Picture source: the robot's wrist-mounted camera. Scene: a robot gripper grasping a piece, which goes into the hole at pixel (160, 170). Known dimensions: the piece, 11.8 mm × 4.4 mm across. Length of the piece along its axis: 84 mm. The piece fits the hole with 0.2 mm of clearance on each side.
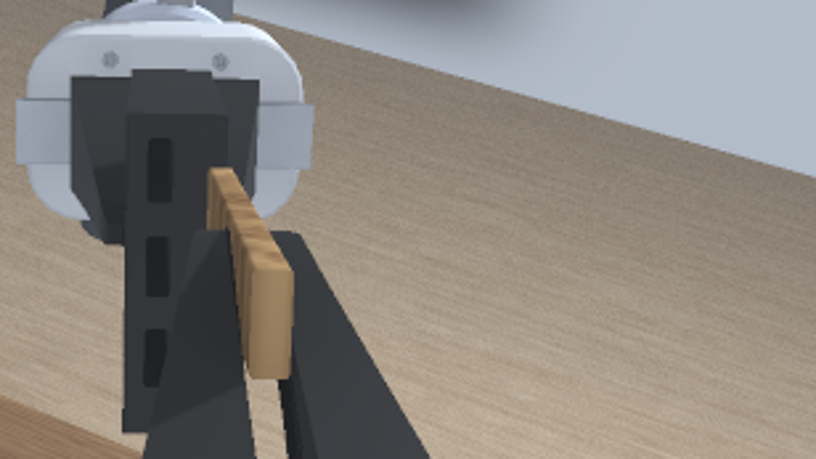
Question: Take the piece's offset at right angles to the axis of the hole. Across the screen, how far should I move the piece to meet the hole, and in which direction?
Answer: 10.5 mm to the left
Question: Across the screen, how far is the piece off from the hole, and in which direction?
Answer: 10.5 mm to the right
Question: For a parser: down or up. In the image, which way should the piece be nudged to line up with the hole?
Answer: up
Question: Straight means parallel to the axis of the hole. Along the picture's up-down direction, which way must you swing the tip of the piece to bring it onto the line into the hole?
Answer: Upward
